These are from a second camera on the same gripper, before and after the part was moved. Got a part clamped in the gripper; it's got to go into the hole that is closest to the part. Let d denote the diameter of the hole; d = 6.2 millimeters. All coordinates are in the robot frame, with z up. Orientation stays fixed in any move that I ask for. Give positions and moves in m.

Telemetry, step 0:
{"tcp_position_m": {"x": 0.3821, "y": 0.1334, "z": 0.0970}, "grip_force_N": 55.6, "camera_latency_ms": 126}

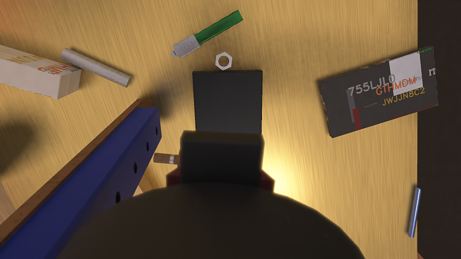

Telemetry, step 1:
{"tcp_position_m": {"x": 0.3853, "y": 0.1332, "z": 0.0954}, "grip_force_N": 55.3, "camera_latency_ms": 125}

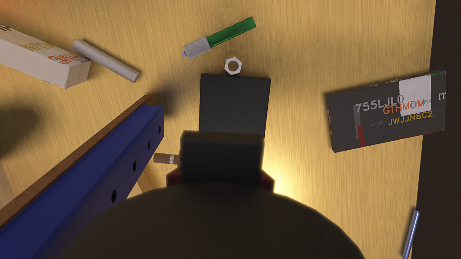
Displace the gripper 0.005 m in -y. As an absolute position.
{"x": 0.3853, "y": 0.1282, "z": 0.0954}
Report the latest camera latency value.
125 ms
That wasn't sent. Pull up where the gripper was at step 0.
{"x": 0.3821, "y": 0.1334, "z": 0.0970}
